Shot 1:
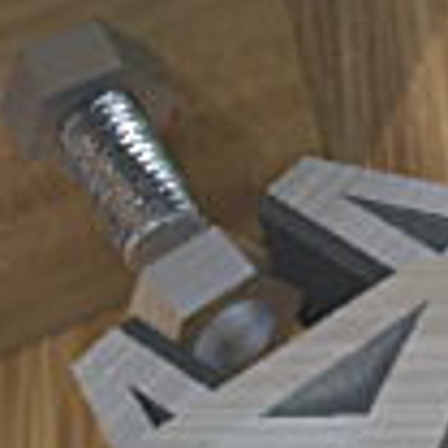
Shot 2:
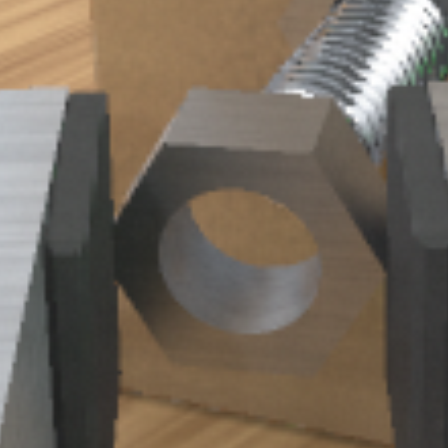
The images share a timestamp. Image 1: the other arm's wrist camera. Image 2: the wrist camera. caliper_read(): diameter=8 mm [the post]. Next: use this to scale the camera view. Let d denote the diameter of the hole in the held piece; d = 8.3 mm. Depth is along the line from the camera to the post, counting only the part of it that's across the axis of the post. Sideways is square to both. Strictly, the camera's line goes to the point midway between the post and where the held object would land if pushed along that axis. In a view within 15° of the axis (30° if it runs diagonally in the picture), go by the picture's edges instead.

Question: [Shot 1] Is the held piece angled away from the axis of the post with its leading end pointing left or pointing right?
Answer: Left

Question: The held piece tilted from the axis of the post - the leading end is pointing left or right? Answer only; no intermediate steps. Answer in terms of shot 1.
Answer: Left
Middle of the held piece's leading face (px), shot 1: (191, 288)
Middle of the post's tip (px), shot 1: (168, 247)
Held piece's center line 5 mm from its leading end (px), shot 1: (223, 324)
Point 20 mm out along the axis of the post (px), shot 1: (260, 413)
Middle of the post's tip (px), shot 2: (299, 155)
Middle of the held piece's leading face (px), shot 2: (264, 199)
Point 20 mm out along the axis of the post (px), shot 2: (150, 344)
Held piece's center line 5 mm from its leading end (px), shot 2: (246, 245)
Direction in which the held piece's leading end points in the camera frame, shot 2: [0.21, -0.45, 0.87]
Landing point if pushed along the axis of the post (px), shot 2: (299, 155)
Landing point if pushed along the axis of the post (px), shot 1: (168, 247)
